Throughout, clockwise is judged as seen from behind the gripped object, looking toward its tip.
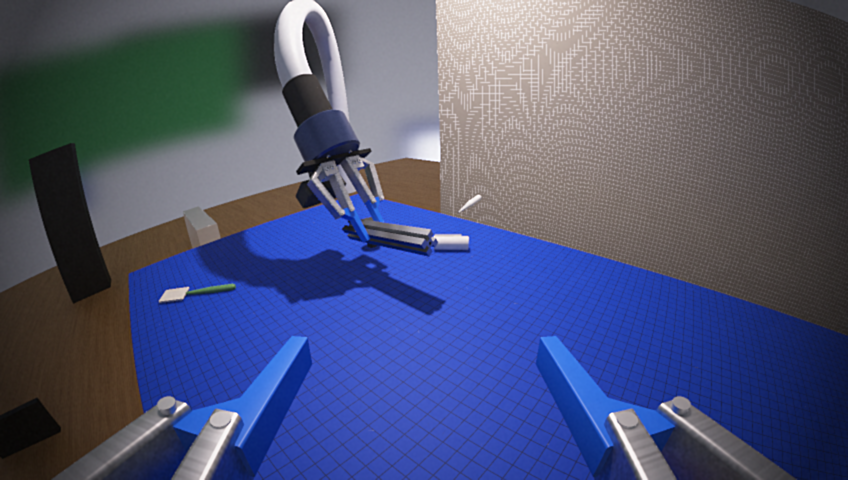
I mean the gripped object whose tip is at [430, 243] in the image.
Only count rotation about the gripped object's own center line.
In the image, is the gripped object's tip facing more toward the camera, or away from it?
Toward
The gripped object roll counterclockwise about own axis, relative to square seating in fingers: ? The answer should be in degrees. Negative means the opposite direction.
-30.3
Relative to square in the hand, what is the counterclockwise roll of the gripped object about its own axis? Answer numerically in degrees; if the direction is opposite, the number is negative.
-30.3
